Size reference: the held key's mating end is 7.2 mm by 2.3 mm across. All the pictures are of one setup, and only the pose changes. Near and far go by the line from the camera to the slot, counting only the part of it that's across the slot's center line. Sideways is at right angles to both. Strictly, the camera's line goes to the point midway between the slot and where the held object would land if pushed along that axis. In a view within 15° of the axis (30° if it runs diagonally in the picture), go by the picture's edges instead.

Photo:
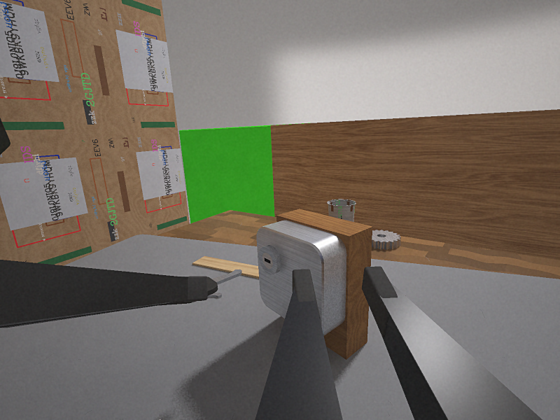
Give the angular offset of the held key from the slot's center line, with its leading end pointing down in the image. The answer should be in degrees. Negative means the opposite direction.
0
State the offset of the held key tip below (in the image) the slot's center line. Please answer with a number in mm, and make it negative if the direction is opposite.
0.0
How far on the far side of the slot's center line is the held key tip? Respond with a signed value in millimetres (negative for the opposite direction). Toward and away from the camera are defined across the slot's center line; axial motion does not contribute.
0.0
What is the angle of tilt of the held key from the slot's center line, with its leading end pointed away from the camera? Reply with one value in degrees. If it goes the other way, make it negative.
0
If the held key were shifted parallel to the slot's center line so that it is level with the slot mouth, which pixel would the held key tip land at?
[267, 260]

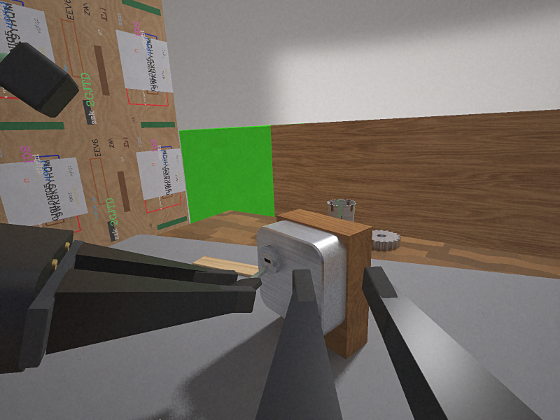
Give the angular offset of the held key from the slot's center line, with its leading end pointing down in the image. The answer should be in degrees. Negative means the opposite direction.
-11
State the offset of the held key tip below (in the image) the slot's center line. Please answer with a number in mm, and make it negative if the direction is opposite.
4.3
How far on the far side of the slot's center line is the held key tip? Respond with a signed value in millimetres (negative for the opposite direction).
-0.3
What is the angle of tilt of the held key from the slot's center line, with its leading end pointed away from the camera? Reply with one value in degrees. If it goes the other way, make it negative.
21
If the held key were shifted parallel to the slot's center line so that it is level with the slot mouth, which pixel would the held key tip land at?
[269, 265]

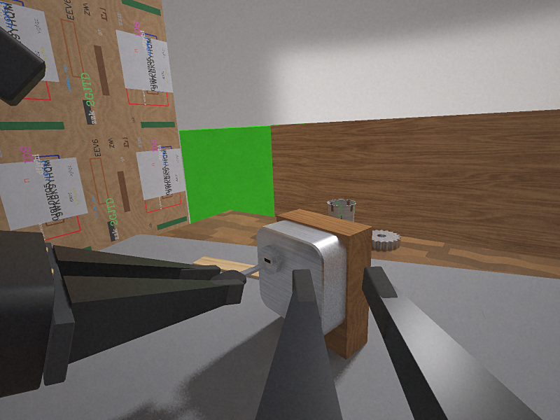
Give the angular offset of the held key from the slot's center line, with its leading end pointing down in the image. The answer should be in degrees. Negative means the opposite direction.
-3
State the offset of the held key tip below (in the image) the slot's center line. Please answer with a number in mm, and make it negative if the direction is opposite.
1.5
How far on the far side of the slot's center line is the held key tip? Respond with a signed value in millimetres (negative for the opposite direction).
-0.3
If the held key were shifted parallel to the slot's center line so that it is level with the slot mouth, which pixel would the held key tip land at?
[268, 262]

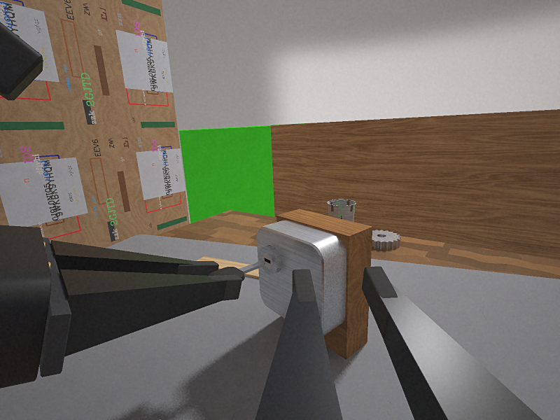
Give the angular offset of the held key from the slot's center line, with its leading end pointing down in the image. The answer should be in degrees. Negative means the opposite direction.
0
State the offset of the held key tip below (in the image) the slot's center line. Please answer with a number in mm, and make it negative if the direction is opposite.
0.0
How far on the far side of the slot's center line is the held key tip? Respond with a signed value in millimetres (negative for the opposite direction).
0.0
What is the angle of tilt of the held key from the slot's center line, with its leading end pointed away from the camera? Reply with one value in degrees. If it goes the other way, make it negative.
0
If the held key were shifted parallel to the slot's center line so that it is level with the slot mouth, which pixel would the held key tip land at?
[267, 260]

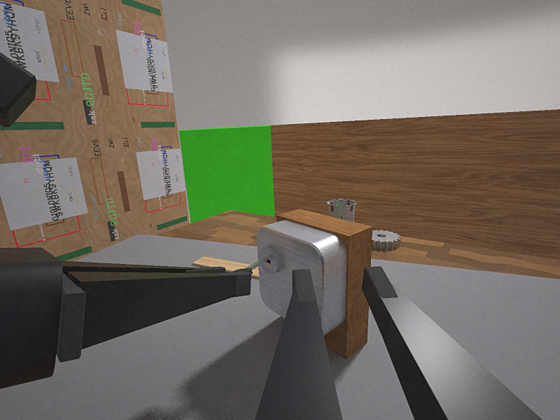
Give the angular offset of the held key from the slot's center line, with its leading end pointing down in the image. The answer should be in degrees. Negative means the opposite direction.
-8
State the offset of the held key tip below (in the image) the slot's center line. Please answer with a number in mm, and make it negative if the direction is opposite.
-2.3
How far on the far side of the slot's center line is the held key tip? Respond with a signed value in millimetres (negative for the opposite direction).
-1.1
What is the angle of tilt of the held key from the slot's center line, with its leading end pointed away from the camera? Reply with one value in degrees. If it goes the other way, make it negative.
8
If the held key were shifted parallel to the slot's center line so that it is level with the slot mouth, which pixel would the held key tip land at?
[267, 257]

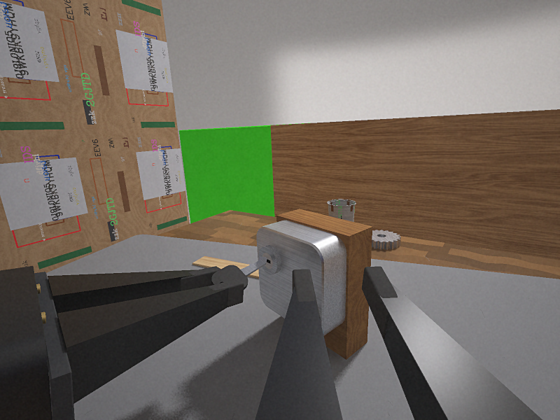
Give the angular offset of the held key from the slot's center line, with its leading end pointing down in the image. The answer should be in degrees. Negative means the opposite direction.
-9
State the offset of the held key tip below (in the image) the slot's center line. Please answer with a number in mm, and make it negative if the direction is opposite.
-1.9
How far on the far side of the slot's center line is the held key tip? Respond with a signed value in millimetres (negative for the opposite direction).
-3.6
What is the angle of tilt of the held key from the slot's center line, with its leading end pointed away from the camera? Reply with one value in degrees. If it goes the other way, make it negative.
-4
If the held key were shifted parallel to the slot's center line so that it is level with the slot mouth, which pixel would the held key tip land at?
[269, 257]
